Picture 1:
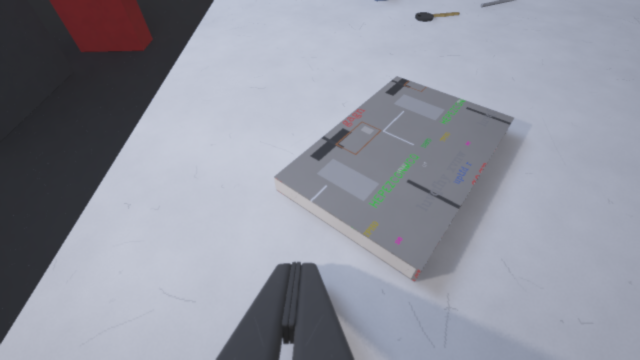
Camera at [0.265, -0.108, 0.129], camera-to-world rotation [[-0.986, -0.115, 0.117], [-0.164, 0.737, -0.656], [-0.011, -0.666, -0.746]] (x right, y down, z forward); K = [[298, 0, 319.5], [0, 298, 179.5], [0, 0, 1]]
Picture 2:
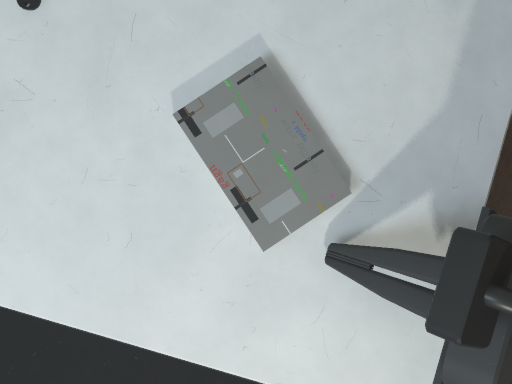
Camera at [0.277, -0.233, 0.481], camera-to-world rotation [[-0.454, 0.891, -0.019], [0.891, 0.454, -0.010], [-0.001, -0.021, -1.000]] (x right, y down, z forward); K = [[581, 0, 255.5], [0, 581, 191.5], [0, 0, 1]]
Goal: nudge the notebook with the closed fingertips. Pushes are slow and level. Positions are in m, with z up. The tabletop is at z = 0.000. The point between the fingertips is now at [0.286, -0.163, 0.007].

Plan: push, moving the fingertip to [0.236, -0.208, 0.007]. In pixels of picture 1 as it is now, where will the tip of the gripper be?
[410, 202]

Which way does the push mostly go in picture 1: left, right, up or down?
right

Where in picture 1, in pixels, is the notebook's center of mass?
[403, 151]

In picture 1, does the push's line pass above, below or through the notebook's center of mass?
Below it

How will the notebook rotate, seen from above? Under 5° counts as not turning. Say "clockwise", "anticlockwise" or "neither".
anticlockwise

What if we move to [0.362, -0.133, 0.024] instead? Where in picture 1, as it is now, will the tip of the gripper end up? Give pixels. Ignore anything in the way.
[67, 294]

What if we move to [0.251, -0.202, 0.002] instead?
[378, 212]

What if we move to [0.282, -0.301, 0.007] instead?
[342, 95]

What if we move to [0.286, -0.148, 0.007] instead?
[288, 303]

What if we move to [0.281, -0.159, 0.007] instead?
[305, 277]
